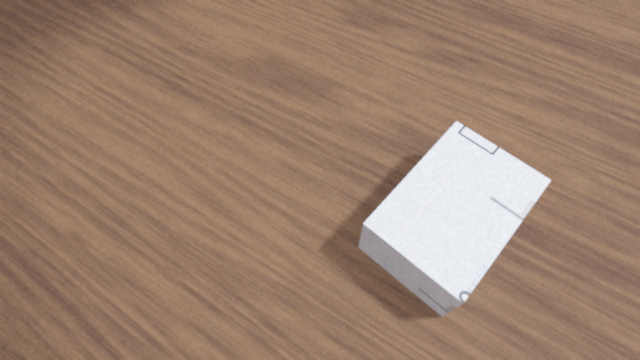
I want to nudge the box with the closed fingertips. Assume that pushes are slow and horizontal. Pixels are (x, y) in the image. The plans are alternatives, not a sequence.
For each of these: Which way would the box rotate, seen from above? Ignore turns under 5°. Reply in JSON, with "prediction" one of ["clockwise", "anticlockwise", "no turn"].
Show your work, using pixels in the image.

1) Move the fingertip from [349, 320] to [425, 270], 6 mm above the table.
Center of mass: [449, 215]
Looking along the push, its line passes 14 mm right of the center of mass.
Pushing on the right turns it counterclockwise.
Answer: {"prediction": "anticlockwise"}

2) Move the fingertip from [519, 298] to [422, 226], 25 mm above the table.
Center of mass: [449, 215]
Looking along the push, its line passes 17 mm left of the center of mass.
Pushing on the left turns it clockwise.
Answer: {"prediction": "clockwise"}

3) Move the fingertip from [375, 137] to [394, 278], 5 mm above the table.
Center of mass: [449, 215]
Looking along the push, its line passes 28 mm right of the center of mass.
Pushing on the right turns it counterclockwise.
Answer: {"prediction": "anticlockwise"}

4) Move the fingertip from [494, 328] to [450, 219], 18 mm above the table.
Center of mass: [449, 215]
Looking along the push, its line passes 1 mm left of the center of mass.
The fingertip meets that side 36° from head-on, so it slides along it, and the force ends up left of the center of mass.
That turns it clockwise.
Answer: {"prediction": "clockwise"}

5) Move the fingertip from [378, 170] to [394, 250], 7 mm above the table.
Center of mass: [449, 215]
Looking along the push, its line passes 28 mm right of the center of mass.
Pushing on the right turns it counterclockwise.
Answer: {"prediction": "anticlockwise"}

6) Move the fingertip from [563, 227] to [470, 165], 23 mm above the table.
Center of mass: [449, 215]
Looking along the push, its line passes 25 mm right of the center of mass.
Pushing on the right turns it counterclockwise.
Answer: {"prediction": "anticlockwise"}

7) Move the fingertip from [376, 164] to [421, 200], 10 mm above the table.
Center of mass: [449, 215]
The line of the push goes through the center of mass.
That leaves almost no lever to turn it.
Answer: {"prediction": "no turn"}

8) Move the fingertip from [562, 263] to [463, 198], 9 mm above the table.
Center of mass: [449, 215]
Looking along the push, its line passes 16 mm right of the center of mass.
Pushing on the right turns it counterclockwise.
Answer: {"prediction": "anticlockwise"}
